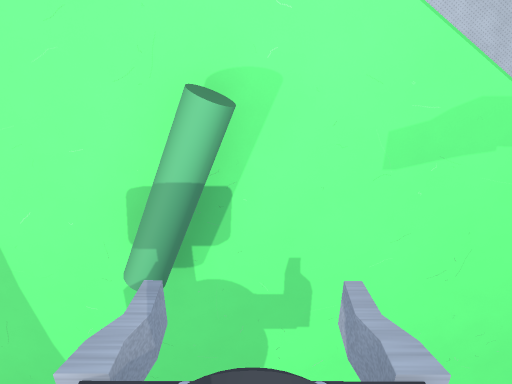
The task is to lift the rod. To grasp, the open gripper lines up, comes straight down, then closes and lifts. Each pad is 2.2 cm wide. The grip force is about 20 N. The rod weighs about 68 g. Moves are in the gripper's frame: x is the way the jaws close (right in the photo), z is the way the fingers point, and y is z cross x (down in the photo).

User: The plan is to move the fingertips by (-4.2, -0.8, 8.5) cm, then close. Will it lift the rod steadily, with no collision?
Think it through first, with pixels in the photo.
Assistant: Open fingertips: (124, 192) and (240, 192)
Their height above the table: 0.8 cm
Way in: clear.
The fingers overlap it by 1.9 cm from their tips.
Width at the pads: 3.7 cm
Once gripped, the pads press on it head-on.
Weight: about 68 g
Center of mass: (174, 197), 0.0 cm horizontally from the middle of where it's gripped
The pads can hold that.
Answer: Yes

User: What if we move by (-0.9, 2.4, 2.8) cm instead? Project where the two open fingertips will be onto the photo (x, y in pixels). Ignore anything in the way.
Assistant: (163, 300) and (304, 300)

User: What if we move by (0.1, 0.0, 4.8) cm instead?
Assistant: (189, 237) and (323, 237)

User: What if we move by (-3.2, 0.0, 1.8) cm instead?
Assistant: (100, 273) and (257, 273)

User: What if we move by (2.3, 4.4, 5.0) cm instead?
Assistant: (233, 301) and (354, 302)
